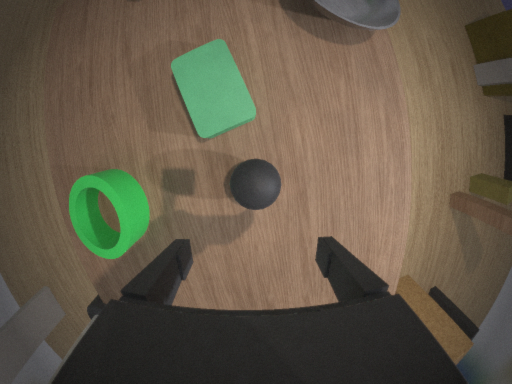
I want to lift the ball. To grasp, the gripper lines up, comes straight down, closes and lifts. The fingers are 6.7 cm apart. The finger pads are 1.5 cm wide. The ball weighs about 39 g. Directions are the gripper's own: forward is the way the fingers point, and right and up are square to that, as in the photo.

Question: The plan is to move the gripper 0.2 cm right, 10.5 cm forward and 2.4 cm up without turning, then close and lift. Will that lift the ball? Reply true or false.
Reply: true

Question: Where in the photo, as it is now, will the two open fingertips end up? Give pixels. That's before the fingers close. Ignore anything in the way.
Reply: (221, 174) and (289, 173)

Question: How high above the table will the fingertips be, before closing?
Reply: 2.0 cm

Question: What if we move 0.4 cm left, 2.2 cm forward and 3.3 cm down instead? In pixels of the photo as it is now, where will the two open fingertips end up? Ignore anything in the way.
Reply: (202, 275) and (297, 274)

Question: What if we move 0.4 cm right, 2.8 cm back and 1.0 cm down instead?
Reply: (189, 300) and (338, 294)
